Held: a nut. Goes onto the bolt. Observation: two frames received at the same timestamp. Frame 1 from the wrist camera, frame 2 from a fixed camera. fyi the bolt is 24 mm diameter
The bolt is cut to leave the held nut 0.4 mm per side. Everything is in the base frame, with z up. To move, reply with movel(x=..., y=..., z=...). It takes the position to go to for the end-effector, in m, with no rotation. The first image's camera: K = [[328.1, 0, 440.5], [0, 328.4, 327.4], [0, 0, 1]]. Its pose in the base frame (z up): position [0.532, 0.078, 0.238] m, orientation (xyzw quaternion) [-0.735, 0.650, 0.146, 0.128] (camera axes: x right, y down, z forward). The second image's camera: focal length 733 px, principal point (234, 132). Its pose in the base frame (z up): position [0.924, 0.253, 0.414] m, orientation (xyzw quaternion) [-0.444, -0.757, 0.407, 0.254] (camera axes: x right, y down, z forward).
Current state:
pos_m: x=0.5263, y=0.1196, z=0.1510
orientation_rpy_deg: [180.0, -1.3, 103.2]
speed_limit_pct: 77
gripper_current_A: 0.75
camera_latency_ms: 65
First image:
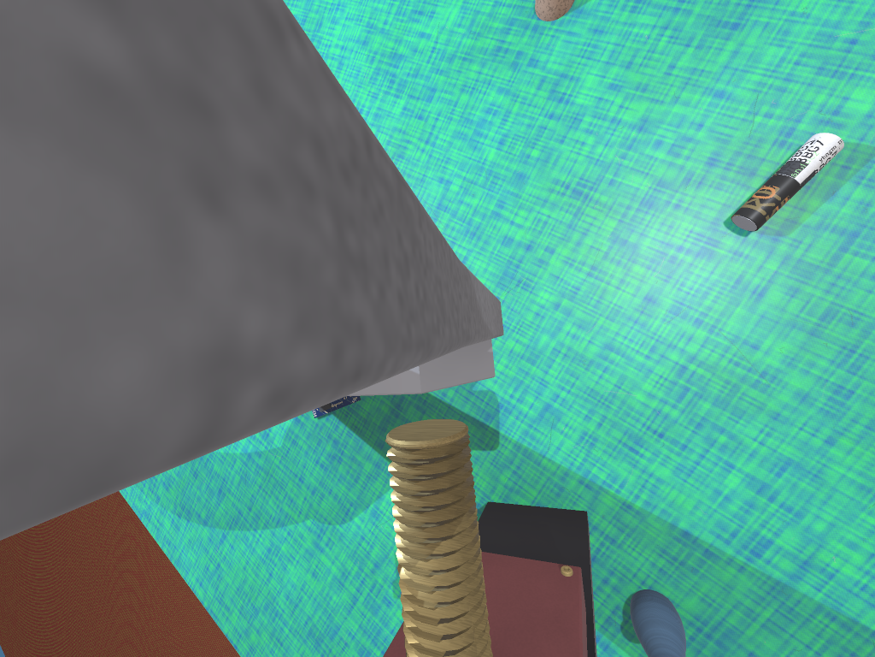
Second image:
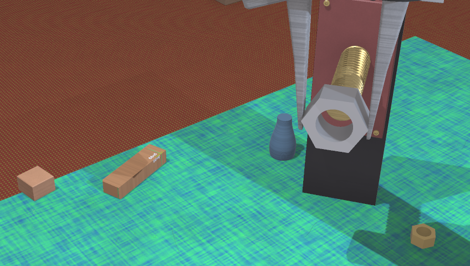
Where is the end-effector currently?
x=0.5263, y=0.1196, z=0.1510

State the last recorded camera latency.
65 ms

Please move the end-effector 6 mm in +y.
movel(x=0.5263, y=0.1256, z=0.1510)

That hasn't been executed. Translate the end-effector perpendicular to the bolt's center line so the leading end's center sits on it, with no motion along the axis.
movel(x=0.5263, y=0.1195, z=0.1460)
